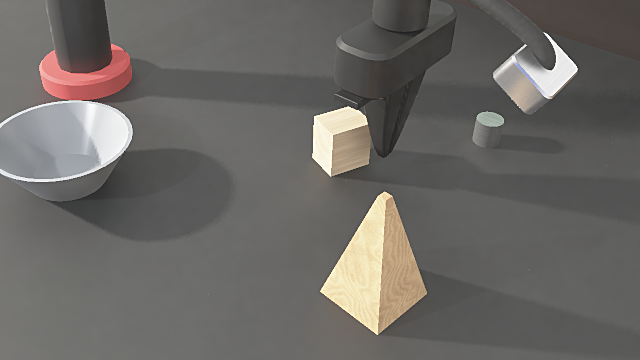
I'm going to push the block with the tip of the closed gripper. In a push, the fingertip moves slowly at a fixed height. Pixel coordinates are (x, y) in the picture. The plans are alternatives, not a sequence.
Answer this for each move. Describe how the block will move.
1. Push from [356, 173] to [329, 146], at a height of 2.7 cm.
It slides, and turns clockwise by about 30° (seen from above).
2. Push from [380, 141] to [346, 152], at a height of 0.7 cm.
It slides along with almost no turn.
